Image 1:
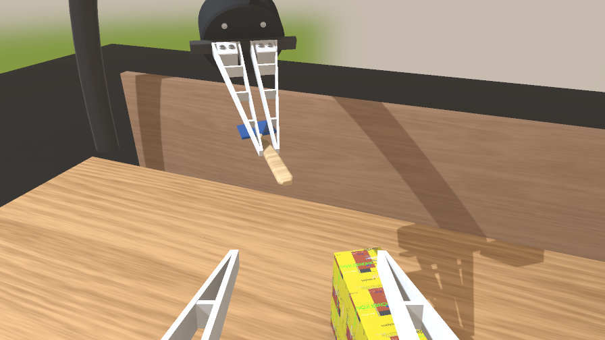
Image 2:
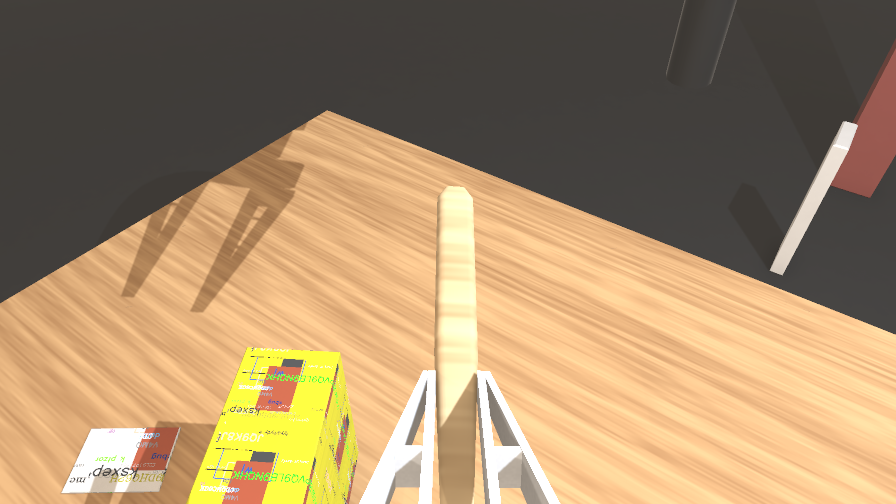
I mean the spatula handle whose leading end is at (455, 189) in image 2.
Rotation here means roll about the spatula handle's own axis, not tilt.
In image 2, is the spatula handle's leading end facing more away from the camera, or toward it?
away
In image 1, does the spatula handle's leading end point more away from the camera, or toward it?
toward
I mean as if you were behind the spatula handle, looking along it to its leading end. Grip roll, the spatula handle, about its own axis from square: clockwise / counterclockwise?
clockwise
